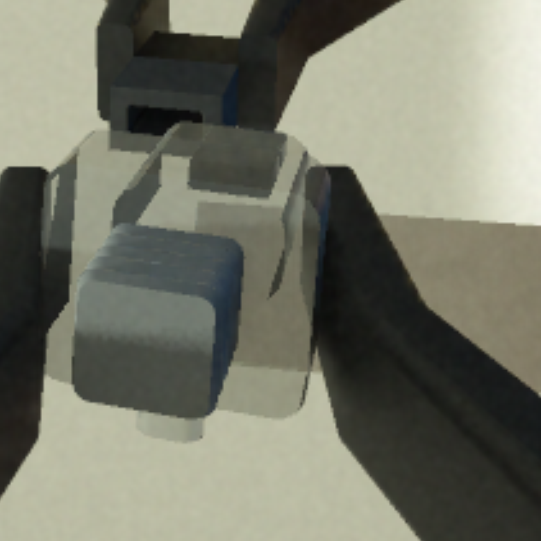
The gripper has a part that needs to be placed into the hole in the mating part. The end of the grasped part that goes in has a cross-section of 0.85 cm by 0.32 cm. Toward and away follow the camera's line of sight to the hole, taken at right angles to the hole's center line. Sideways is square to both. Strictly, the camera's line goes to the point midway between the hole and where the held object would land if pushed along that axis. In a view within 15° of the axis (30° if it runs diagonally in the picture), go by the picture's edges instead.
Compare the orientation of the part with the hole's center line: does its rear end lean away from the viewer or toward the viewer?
toward
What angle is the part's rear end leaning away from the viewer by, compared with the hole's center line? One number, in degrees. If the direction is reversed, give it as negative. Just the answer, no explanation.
-3.7
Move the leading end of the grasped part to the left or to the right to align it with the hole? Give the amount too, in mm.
left, 9.4 mm
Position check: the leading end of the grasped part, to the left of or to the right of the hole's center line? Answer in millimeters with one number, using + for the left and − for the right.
-9.4
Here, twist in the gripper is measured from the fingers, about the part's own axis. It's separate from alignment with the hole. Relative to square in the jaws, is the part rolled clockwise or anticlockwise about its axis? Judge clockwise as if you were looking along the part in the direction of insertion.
clockwise
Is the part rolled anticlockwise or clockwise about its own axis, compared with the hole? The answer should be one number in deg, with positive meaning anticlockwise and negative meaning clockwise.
-1.8
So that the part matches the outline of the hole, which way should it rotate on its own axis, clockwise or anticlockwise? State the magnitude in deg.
anticlockwise, 1.8°
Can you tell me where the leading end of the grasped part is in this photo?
(248, 140)
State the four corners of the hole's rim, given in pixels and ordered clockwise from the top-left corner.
(128, 105), (202, 112), (201, 140), (127, 133)
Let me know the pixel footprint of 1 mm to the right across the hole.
8.7
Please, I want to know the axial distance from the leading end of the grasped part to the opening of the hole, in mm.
1.0 mm
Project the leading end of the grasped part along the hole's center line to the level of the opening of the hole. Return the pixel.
(250, 137)
